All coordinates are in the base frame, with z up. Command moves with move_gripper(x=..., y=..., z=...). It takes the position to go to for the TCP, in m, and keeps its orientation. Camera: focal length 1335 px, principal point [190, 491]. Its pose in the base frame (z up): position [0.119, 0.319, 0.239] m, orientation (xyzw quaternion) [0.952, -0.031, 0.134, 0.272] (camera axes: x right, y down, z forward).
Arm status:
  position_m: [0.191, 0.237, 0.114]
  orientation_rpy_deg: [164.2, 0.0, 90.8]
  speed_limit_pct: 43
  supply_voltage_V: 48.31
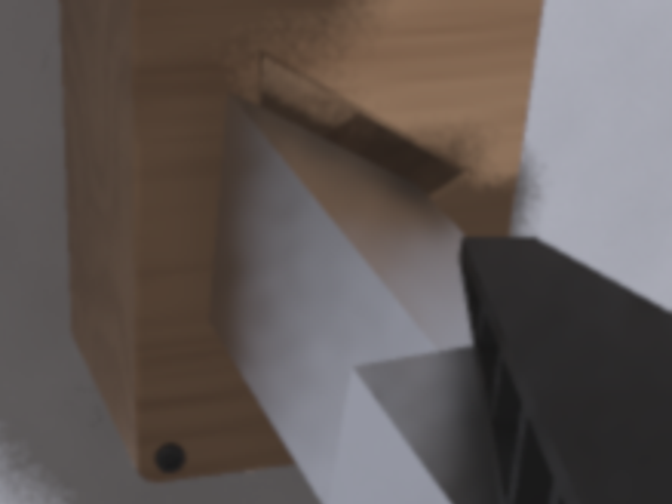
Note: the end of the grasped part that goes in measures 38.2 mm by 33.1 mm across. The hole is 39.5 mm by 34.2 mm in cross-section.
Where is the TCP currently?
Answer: [0.191, 0.237, 0.114]

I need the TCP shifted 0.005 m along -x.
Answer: move_gripper(x=0.186, y=0.237, z=0.114)

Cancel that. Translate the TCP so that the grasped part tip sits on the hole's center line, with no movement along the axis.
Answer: move_gripper(x=0.200, y=0.237, z=0.114)
